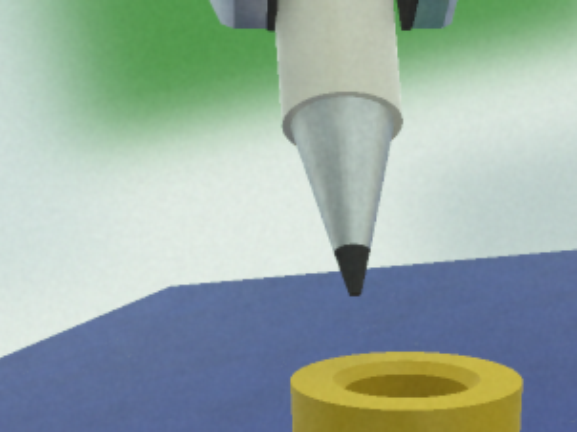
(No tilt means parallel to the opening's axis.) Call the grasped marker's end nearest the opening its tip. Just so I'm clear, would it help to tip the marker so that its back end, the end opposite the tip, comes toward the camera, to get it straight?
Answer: Yes
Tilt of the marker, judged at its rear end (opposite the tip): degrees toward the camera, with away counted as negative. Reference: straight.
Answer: -30.7°
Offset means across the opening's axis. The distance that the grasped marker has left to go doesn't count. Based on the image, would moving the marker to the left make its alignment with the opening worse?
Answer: Yes
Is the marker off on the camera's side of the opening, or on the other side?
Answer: the camera's side
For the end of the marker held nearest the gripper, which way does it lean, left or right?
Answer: left
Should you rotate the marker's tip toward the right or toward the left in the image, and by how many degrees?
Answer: Toward the left, 3.8°
